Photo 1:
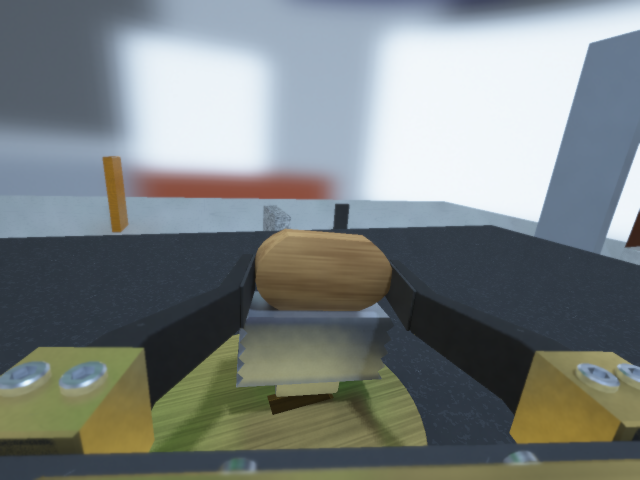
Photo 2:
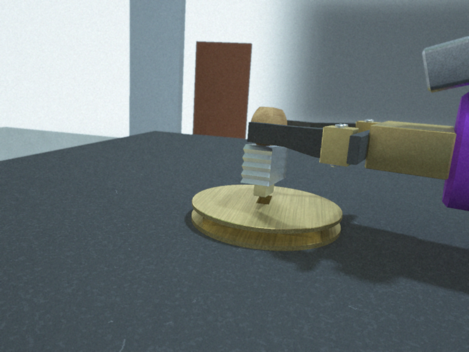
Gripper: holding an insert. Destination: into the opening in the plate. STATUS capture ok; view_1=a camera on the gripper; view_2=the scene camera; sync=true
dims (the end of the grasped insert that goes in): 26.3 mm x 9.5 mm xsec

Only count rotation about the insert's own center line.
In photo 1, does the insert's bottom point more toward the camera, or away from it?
Away
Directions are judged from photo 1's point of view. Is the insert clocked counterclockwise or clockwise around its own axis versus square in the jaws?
Counterclockwise
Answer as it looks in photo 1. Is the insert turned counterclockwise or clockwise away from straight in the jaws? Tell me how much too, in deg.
Counterclockwise, 9 degrees
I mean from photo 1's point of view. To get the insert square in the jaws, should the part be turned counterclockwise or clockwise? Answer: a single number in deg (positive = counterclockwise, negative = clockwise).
-9
